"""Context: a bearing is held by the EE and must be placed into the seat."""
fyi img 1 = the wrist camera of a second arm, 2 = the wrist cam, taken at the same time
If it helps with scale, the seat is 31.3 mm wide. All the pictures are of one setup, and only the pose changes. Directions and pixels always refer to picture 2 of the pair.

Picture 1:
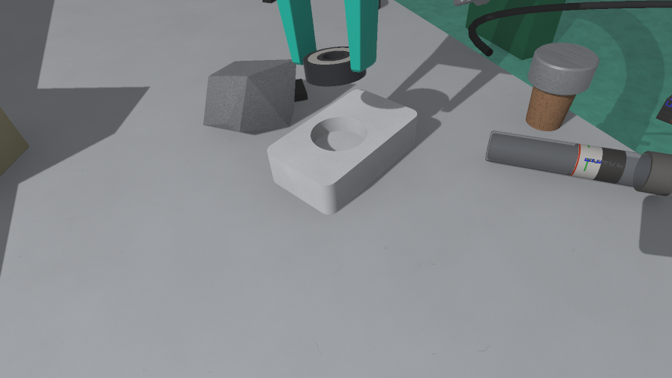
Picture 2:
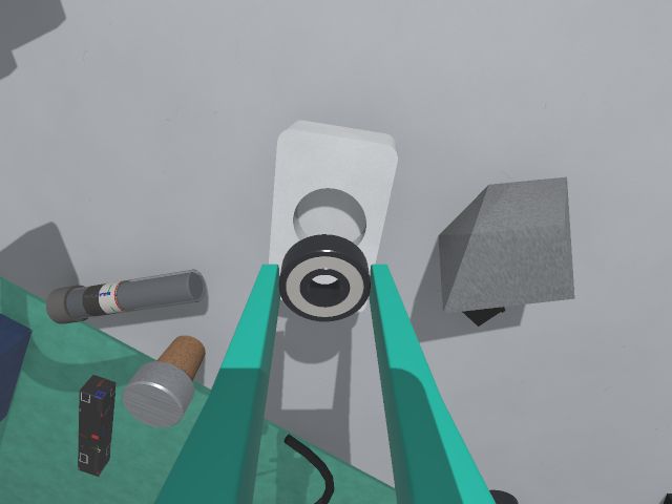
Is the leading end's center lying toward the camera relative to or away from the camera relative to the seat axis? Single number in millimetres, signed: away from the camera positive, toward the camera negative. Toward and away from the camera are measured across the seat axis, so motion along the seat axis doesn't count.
3.6
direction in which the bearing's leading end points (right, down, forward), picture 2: [0.00, -0.56, 0.83]
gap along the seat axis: 32.5 mm

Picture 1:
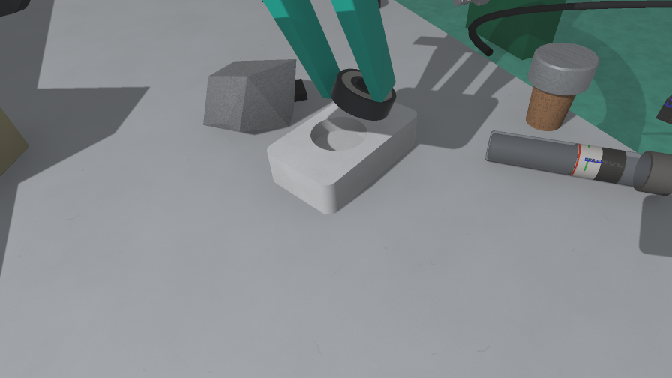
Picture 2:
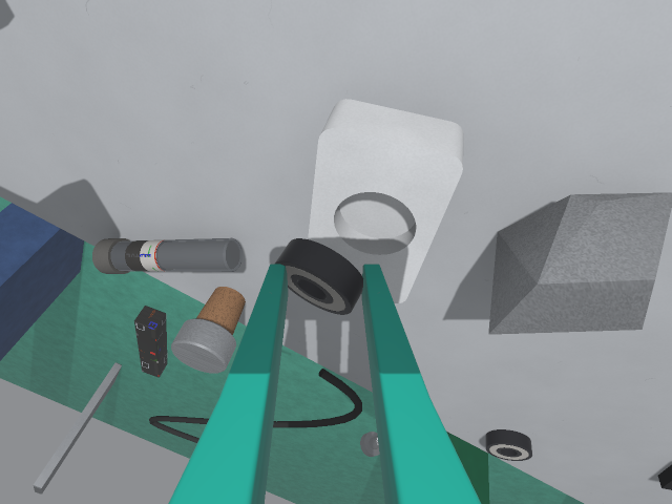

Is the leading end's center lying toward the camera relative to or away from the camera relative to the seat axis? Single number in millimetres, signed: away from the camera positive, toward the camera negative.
4.2
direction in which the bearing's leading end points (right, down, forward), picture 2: [0.49, -0.78, 0.40]
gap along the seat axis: 22.8 mm

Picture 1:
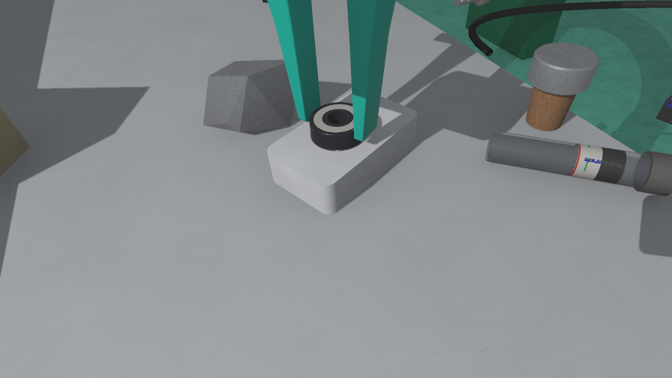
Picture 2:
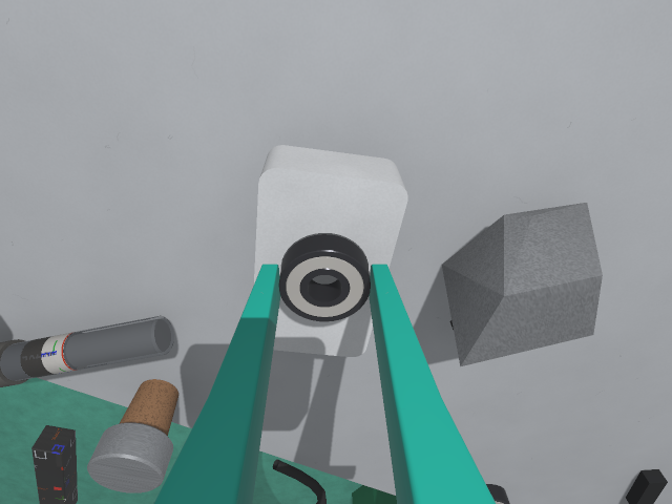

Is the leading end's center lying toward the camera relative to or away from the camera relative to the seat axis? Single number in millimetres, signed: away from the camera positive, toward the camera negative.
0.0
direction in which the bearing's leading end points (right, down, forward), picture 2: [0.00, -0.56, 0.83]
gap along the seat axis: 0.5 mm
